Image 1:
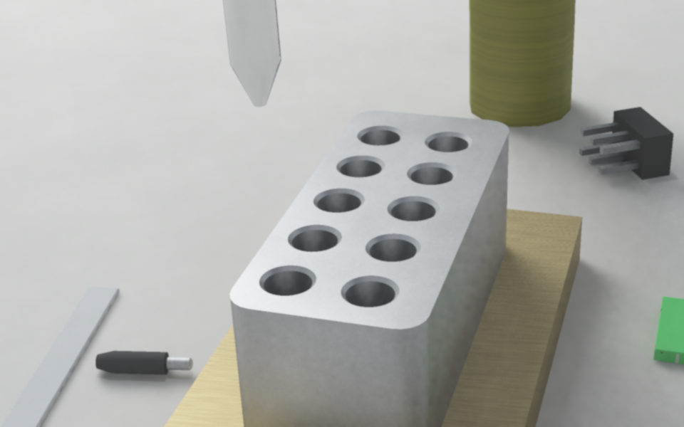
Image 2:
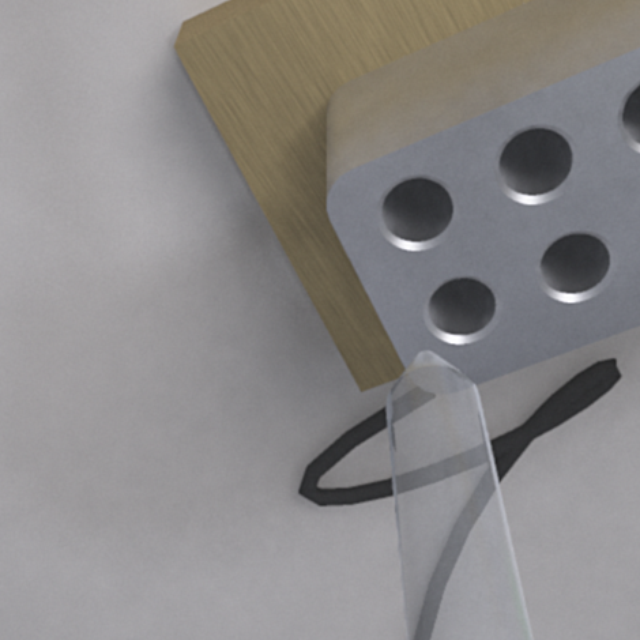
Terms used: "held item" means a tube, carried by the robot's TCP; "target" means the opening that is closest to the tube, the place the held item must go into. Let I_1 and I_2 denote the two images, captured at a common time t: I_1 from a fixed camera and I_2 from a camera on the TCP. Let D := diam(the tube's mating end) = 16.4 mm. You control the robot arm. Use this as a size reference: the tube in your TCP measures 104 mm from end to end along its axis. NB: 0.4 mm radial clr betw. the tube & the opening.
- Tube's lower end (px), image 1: (259, 104)
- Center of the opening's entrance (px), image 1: (287, 280)
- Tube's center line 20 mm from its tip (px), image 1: (253, 45)
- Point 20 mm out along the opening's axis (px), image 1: (283, 230)
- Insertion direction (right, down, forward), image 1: [0.04, 0.87, 0.49]
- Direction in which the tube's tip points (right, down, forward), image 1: [0.06, 0.88, 0.47]
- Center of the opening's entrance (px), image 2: (418, 213)
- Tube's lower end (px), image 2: (426, 360)
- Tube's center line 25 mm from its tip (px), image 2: (438, 440)
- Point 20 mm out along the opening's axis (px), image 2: (424, 253)
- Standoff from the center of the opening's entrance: 67 mm
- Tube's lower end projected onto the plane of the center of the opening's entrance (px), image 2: (404, 202)
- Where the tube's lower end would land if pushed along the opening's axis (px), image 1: (274, 281)
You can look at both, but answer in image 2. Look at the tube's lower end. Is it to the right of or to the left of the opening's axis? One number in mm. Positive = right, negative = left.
-3
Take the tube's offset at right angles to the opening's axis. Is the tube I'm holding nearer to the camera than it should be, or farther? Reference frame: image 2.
It's nearer than it should be.
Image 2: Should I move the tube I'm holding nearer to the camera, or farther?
I should move it farther.
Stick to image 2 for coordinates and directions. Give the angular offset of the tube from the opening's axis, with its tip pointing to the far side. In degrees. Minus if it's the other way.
1
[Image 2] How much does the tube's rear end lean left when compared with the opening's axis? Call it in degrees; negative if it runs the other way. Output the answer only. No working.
0
